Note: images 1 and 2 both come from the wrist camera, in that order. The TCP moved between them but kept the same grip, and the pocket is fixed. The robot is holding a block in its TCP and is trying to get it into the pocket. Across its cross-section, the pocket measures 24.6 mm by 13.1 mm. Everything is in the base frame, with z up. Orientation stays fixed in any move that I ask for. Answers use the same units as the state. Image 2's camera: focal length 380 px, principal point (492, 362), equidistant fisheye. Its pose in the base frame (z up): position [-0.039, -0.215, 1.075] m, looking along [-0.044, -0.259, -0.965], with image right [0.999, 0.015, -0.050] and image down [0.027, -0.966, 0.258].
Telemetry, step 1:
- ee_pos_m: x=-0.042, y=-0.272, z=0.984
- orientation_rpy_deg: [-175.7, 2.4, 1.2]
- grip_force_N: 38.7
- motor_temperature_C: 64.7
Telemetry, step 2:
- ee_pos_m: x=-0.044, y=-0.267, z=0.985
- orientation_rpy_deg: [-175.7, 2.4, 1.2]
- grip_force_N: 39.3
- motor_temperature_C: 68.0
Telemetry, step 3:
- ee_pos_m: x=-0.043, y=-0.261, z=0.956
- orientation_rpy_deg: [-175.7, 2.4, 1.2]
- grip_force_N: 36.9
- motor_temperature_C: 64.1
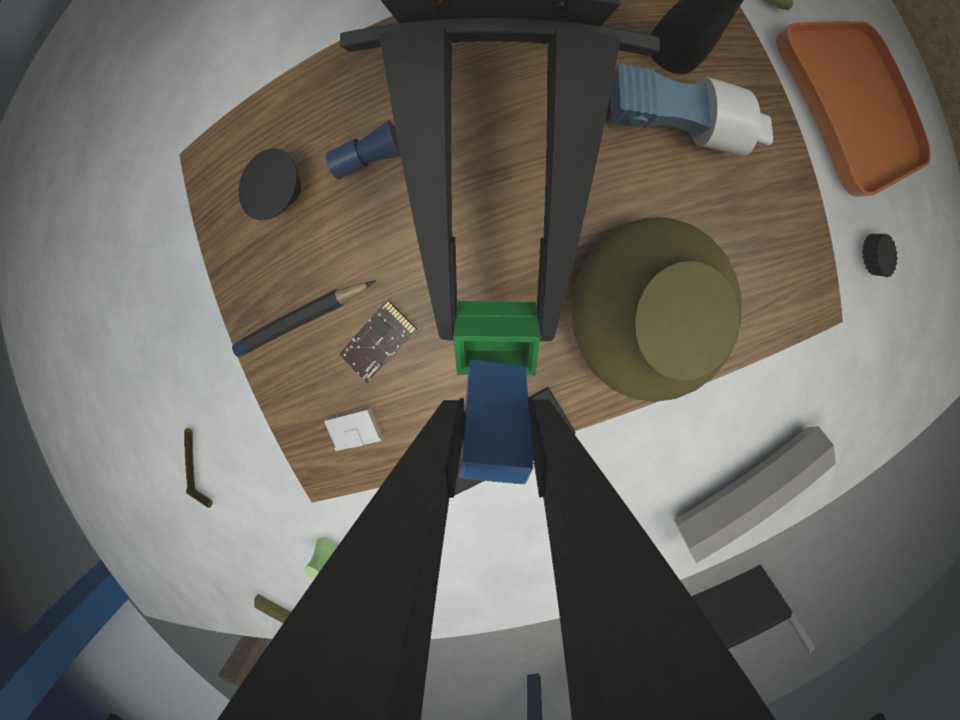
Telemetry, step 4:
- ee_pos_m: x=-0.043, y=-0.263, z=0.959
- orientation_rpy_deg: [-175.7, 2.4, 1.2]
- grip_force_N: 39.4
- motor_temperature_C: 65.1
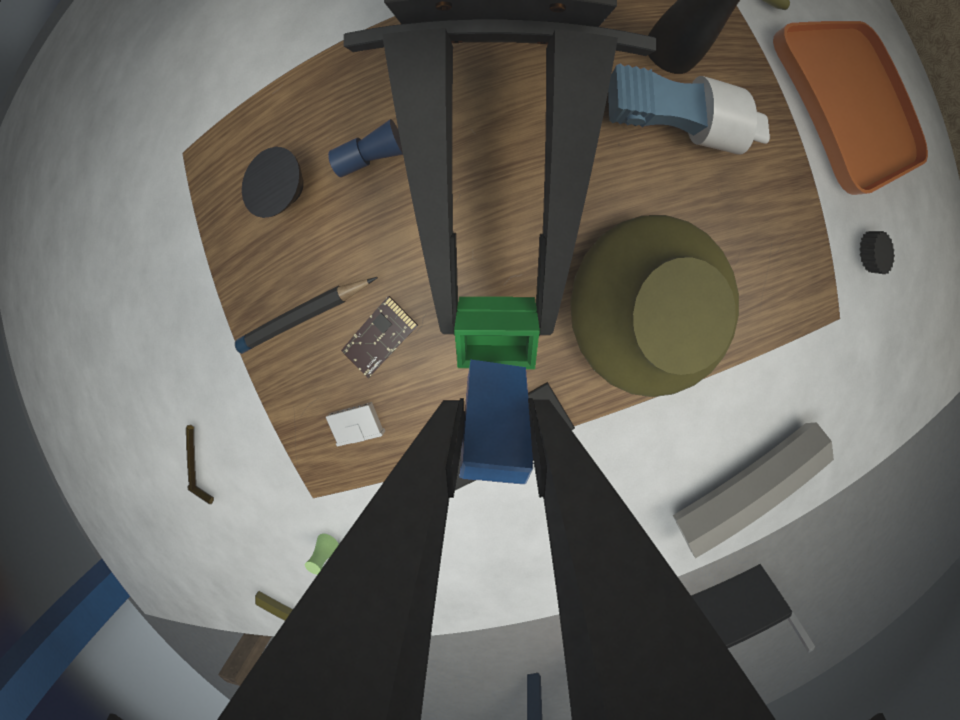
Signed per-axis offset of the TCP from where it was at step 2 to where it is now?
x=0.001, y=0.004, z=-0.026

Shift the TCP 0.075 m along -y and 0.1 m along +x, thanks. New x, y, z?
x=0.057, y=-0.338, z=0.959
